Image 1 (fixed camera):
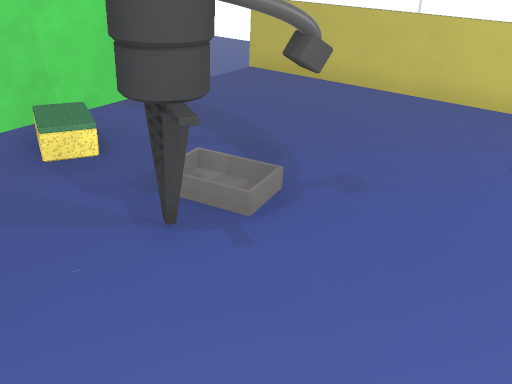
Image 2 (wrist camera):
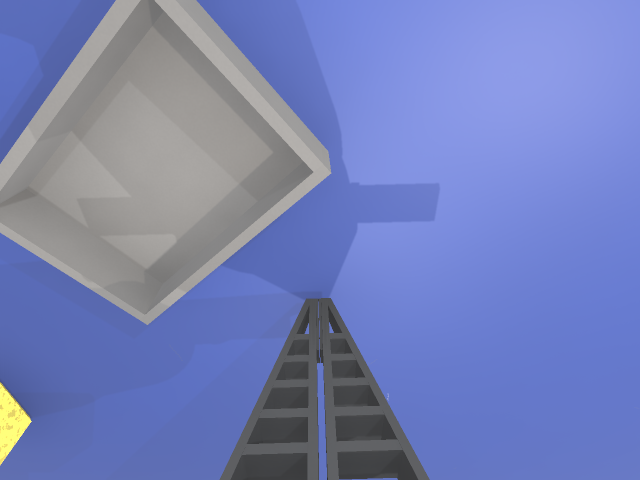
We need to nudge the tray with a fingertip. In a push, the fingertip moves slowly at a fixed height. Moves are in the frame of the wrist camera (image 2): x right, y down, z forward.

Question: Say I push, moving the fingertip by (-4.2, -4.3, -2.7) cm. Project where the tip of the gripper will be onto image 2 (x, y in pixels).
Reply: (211, 207)

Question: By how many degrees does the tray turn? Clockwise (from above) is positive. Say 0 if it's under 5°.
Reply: 0

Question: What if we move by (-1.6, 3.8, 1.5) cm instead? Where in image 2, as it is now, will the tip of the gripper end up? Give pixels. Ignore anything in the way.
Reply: (286, 374)

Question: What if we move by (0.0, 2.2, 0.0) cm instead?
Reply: (318, 352)

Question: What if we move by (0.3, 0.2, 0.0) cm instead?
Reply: (325, 309)

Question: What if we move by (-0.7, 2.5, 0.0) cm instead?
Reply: (304, 358)

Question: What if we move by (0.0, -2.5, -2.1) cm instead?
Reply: (318, 254)
